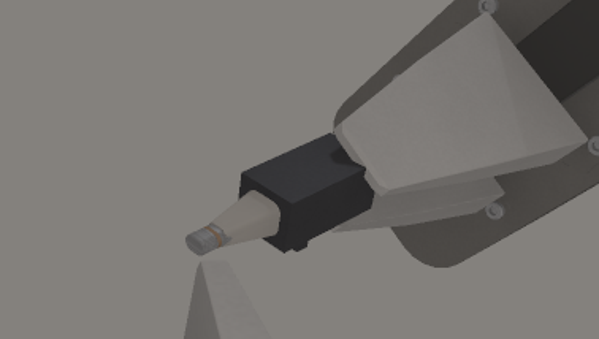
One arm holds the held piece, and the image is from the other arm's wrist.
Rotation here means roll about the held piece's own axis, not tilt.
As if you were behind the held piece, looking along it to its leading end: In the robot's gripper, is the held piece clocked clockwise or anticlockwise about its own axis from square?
clockwise
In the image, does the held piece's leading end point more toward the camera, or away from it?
toward
